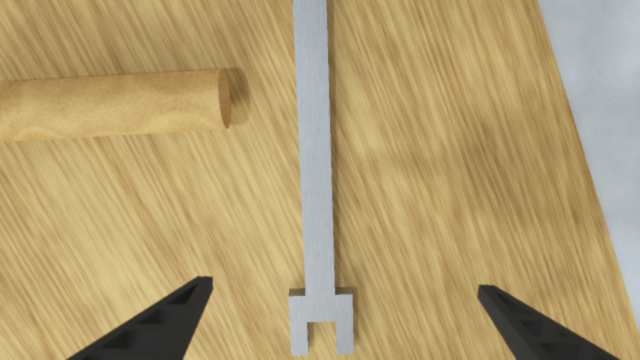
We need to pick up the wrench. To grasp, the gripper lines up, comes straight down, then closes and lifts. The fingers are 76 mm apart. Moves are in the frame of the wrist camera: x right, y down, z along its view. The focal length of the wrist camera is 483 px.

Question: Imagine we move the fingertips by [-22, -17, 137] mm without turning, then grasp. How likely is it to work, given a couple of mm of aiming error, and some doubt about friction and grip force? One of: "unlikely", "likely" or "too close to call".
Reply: unlikely

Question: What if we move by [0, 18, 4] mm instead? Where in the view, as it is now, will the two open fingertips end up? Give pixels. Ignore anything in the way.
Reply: [215, 341] and [473, 349]

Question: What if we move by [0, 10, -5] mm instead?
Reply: [209, 323] and [484, 331]

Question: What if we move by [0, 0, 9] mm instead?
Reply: [219, 276] and [468, 284]

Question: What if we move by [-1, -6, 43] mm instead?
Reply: [234, 241] and [437, 247]

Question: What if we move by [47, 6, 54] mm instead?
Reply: [361, 268] and [551, 274]

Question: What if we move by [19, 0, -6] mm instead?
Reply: [276, 287] and [553, 296]

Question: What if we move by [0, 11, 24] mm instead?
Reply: [229, 300] and [454, 306]
